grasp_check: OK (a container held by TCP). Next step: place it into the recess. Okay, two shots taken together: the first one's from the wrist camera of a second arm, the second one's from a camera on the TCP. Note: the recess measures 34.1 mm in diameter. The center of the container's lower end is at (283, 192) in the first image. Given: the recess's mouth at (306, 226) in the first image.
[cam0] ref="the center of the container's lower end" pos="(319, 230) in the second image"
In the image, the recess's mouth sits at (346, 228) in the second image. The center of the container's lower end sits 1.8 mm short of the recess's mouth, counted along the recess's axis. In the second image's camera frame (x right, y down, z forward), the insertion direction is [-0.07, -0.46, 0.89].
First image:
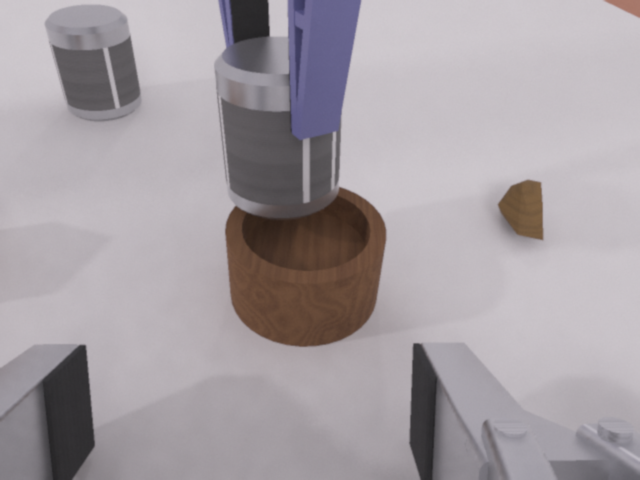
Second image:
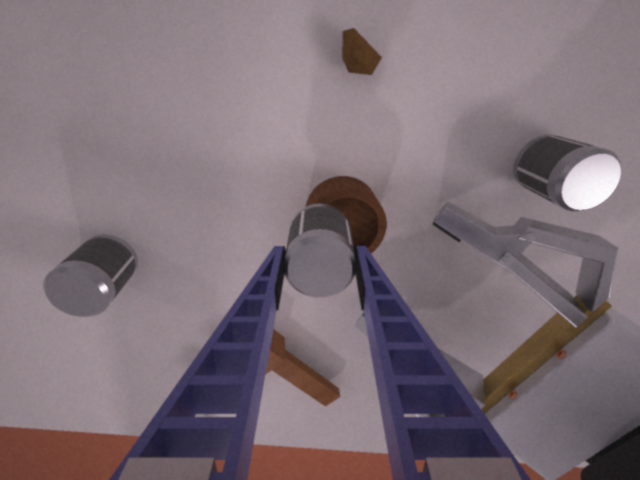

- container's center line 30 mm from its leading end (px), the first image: (279, 89)
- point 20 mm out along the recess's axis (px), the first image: (308, 162)
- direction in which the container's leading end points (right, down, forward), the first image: [-0.01, 0.80, 0.60]
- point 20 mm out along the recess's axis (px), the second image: (352, 246)
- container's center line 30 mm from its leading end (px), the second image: (319, 259)
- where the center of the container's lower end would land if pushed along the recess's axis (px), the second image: (319, 228)
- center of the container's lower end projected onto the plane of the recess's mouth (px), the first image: (283, 197)
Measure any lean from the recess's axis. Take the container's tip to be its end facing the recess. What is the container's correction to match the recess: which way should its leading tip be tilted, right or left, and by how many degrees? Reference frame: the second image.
Left, 4 degrees
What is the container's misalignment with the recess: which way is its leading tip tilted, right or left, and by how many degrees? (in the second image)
Right, 4 degrees
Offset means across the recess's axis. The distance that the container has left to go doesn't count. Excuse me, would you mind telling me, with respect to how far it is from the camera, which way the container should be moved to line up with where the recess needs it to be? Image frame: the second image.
Farther from the camera
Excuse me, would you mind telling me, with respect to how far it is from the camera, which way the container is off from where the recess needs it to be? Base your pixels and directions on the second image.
Too near the camera
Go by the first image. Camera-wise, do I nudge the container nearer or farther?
nearer
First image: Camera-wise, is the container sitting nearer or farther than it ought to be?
farther
